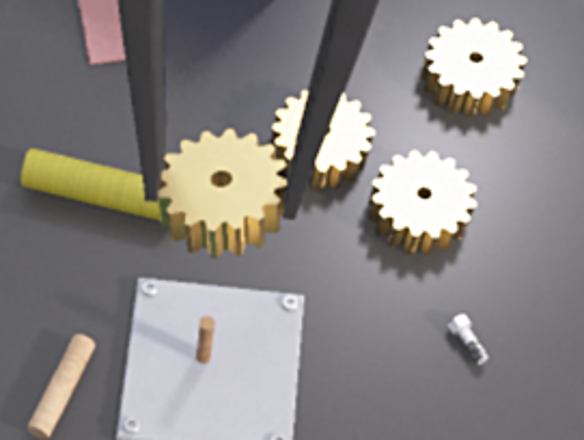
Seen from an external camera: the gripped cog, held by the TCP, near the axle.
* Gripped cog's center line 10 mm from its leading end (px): (221, 188)
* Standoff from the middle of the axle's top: 79.7 mm
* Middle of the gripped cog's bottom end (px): (223, 207)
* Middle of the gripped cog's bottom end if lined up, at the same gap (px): (220, 207)
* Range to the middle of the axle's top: 56.2 cm
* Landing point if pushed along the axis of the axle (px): (209, 322)
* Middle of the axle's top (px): (207, 322)
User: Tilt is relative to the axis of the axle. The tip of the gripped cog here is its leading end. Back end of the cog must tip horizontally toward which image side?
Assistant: Right
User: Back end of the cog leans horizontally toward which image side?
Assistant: Left
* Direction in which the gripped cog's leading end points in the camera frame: [0.13, 0.50, 0.86]
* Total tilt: 9°
